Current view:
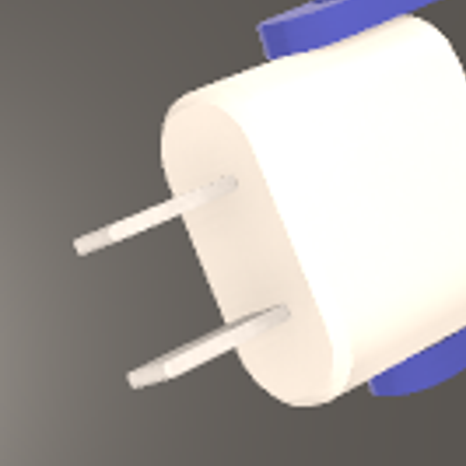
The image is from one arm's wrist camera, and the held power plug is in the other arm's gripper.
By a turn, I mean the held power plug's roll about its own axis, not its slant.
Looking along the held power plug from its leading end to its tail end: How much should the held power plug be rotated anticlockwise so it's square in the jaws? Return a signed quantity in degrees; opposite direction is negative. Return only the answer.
-9

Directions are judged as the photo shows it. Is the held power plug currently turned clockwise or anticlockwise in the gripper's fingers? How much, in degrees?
9° anticlockwise

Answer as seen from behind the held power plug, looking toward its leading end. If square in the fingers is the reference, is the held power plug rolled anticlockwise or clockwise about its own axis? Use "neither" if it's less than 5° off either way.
Clockwise

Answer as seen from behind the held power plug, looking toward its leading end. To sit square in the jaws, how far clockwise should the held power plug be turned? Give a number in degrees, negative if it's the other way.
-9
